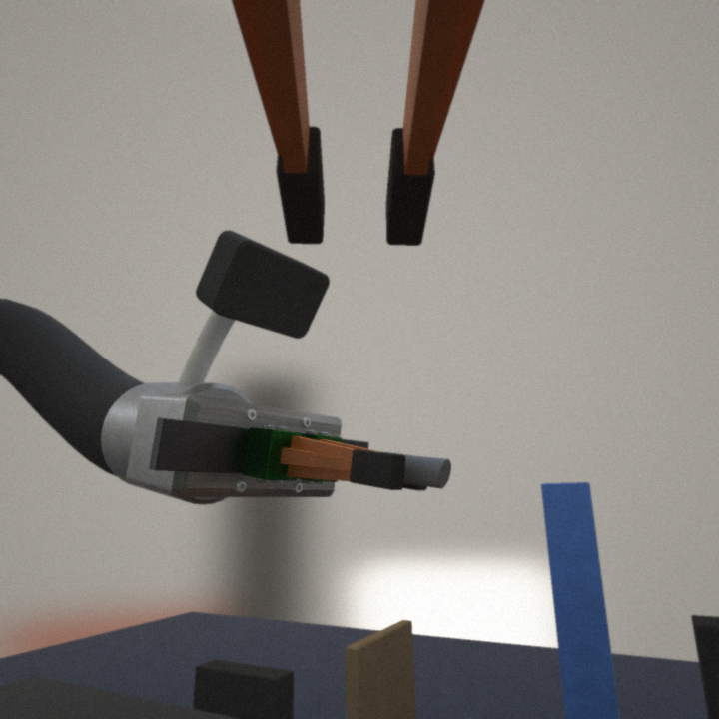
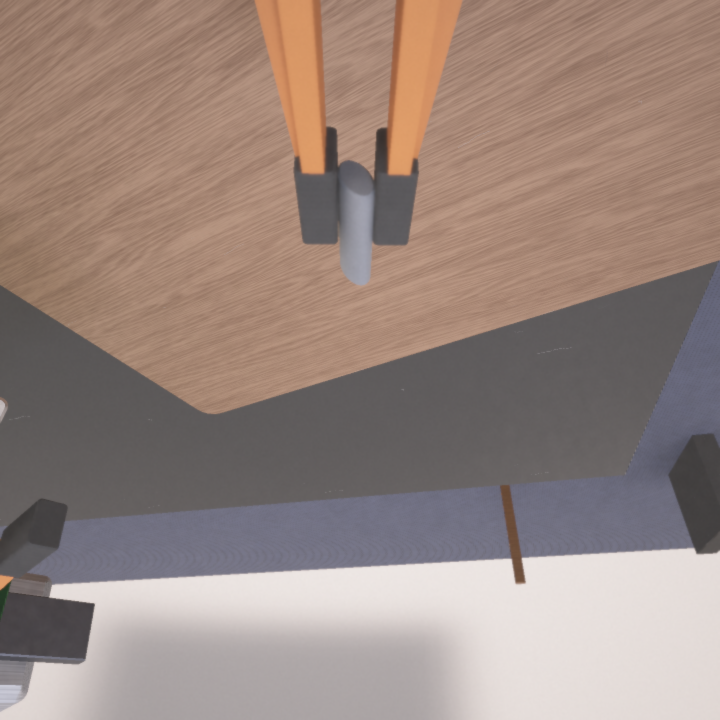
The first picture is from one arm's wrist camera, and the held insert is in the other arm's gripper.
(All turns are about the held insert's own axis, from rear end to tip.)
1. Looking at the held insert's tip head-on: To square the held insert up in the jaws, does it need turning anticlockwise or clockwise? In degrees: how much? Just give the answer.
Anticlockwise, 25.1°

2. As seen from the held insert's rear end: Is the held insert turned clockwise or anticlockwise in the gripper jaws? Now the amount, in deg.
Anticlockwise, 25.1°

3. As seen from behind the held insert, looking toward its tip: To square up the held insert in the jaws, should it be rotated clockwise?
Yes

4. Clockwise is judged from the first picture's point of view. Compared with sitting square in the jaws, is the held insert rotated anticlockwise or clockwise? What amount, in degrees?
Clockwise, 25.1°

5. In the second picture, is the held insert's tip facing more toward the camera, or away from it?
Away
